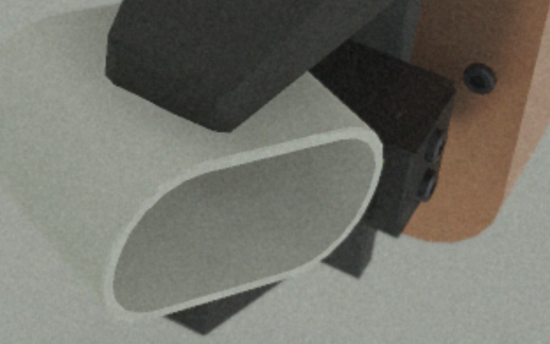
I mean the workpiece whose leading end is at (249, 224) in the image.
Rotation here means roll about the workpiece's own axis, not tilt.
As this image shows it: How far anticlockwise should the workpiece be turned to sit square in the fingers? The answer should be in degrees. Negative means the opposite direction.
14
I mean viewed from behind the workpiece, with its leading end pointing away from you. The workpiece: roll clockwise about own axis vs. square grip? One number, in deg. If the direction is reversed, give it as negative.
-14
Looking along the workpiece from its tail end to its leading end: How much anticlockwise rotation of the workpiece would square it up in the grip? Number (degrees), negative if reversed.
-14
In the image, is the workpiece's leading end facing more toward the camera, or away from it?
Toward
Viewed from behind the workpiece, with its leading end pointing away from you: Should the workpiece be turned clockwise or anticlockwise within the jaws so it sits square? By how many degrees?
14° clockwise
